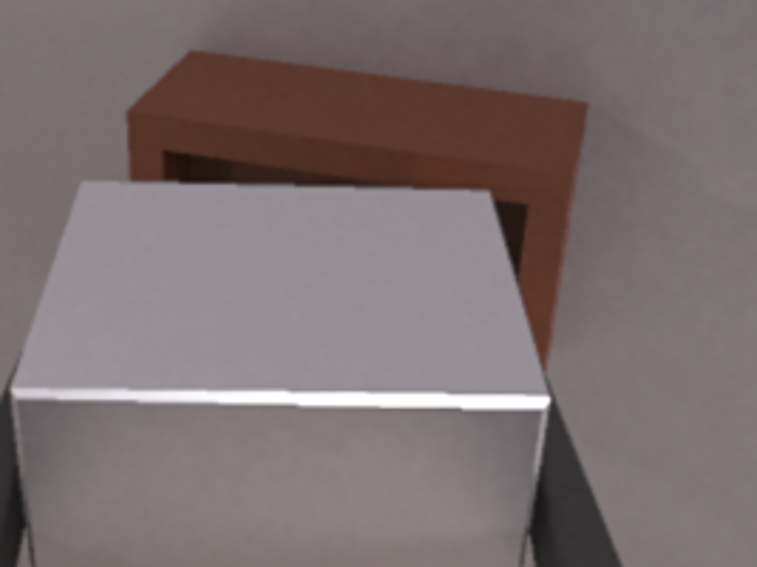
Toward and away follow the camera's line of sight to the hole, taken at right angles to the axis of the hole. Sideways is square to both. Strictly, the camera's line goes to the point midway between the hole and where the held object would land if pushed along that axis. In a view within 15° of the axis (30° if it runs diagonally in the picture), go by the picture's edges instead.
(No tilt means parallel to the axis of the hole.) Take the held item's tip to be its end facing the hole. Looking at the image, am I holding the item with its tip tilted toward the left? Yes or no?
Yes
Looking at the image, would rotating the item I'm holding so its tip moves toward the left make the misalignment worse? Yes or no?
Yes
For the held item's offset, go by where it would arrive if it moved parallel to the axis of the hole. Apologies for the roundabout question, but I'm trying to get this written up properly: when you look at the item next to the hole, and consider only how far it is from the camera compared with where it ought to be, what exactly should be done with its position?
Move it farther from the camera
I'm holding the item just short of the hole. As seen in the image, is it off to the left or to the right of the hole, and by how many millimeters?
To the left, 6 mm
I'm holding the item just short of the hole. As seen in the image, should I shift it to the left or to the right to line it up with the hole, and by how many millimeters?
To the right, 6 mm
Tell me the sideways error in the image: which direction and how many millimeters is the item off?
Left, 6 mm
